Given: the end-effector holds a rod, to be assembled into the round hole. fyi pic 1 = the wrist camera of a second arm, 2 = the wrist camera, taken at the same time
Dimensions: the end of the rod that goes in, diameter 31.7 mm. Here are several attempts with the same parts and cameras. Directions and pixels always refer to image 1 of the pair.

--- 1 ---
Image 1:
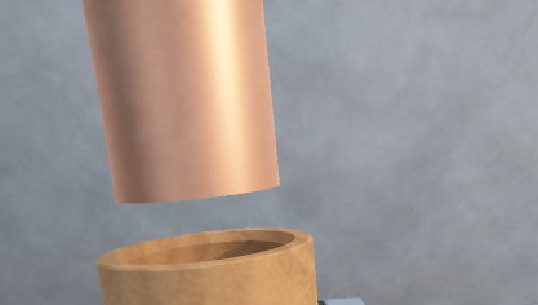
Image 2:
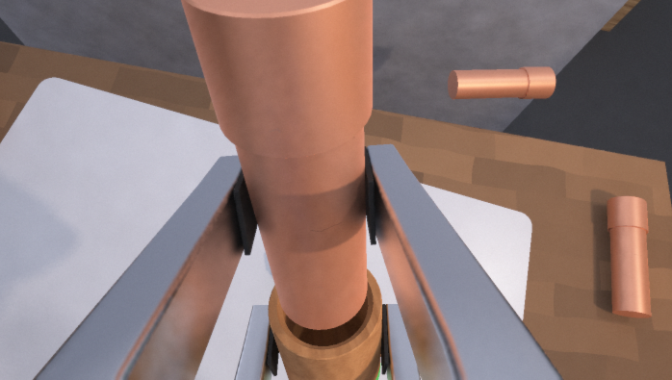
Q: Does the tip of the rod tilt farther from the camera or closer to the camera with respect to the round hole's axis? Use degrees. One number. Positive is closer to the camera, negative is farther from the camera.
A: 0

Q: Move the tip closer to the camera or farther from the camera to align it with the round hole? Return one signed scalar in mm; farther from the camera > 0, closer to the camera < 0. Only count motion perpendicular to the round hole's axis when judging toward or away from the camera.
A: 0.0
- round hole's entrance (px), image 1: x=205, y=245

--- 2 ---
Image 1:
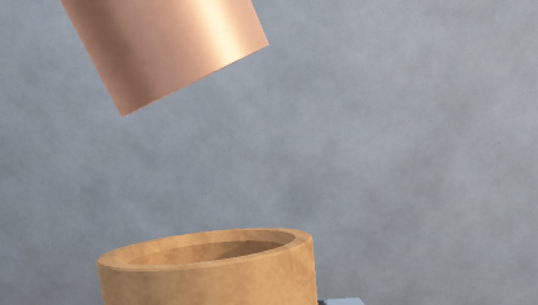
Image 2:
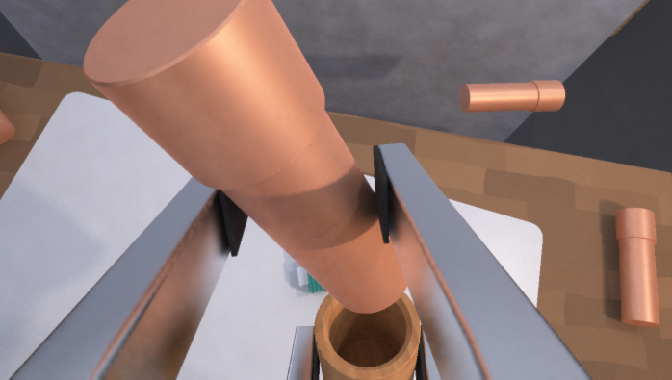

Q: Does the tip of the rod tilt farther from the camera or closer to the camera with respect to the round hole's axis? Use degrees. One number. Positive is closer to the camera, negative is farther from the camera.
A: -5

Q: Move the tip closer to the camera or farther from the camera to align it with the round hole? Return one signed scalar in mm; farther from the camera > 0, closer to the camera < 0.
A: -5.5
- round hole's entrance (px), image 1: x=205, y=245

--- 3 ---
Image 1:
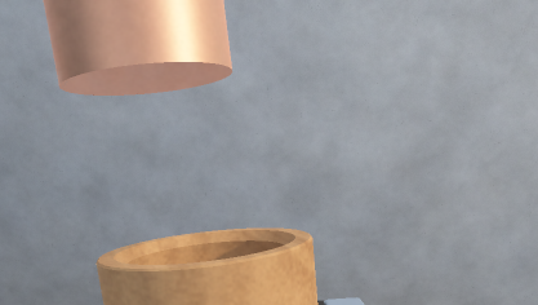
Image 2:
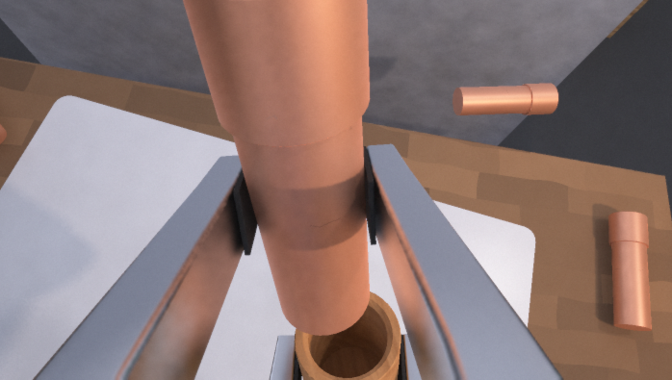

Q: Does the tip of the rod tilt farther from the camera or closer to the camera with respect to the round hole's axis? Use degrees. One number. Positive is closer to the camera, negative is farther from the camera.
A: 3

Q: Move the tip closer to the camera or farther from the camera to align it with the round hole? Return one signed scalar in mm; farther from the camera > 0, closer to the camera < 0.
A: -1.5
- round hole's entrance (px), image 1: x=205, y=245

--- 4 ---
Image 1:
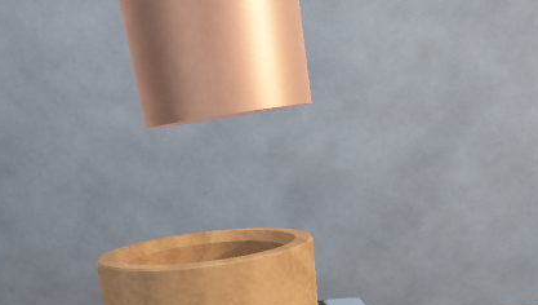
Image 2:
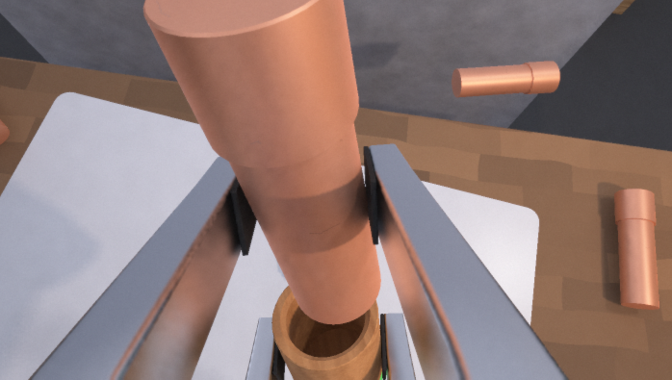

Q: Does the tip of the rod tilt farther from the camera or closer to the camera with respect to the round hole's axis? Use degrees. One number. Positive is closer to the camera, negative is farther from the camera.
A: -1

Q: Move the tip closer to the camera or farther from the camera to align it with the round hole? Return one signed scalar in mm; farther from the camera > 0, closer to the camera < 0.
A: -0.2
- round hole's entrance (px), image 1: x=205, y=245

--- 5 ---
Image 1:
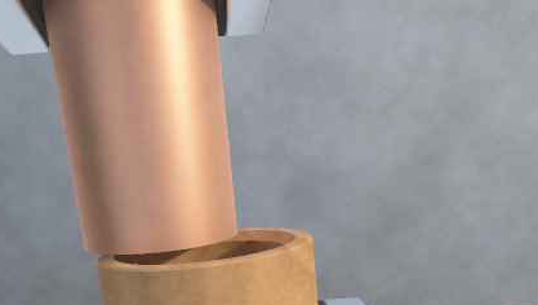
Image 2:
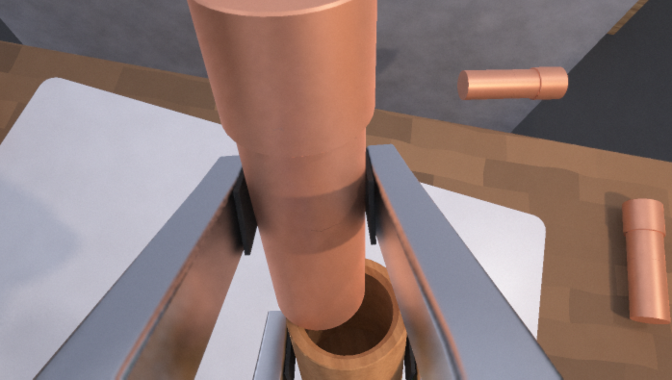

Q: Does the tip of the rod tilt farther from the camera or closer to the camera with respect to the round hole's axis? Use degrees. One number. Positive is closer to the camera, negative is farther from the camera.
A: -1

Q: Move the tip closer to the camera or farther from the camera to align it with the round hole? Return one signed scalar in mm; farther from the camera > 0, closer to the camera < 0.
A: -8.4
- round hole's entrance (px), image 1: x=205, y=245

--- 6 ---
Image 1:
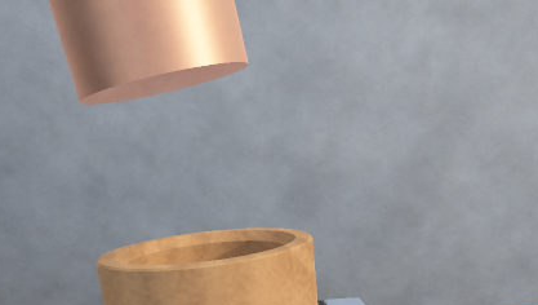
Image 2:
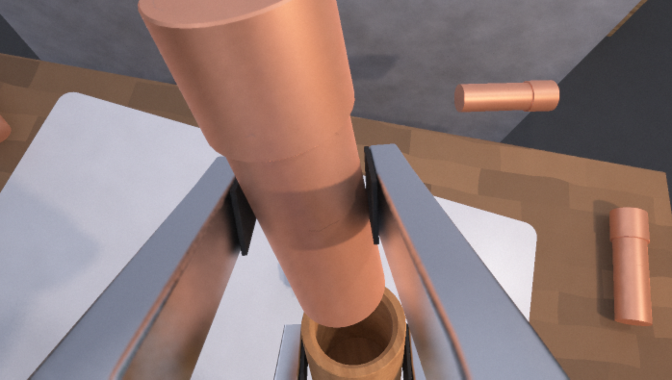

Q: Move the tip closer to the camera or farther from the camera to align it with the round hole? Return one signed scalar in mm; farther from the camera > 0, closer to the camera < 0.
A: 0.1
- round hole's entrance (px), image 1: x=205, y=245
